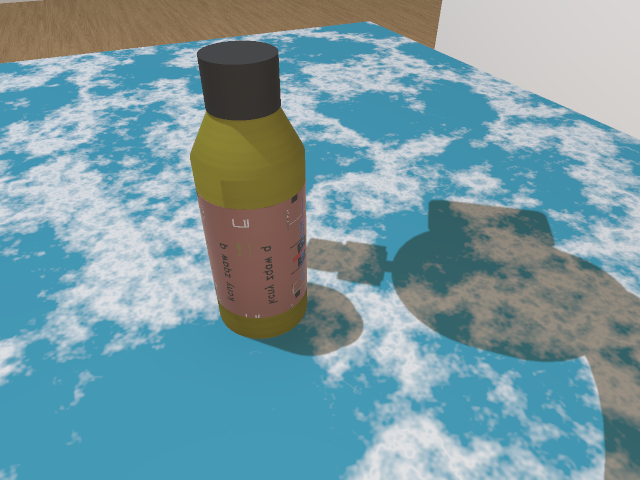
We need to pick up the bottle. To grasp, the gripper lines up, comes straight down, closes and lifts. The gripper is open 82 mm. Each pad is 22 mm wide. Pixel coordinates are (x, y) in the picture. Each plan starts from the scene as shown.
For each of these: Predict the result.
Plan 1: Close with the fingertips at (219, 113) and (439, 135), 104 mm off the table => A finger hits the bottle on the way in.
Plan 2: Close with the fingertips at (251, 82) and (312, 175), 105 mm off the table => It's held firmly, and lifts cleanly.
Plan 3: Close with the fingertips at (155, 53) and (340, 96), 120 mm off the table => It's held firmly, and lifts cleanly.
